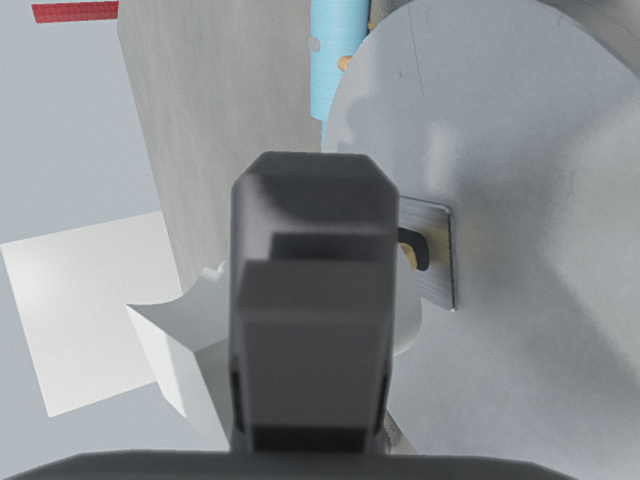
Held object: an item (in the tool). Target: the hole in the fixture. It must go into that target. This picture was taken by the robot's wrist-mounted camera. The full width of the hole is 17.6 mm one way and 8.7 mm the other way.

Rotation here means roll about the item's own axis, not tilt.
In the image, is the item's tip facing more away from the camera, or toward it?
Away
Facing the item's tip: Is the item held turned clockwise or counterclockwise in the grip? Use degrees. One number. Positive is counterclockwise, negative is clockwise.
-23
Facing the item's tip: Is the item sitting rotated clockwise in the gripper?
Yes
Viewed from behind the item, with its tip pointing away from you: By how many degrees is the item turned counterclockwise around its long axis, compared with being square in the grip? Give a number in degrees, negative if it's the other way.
23
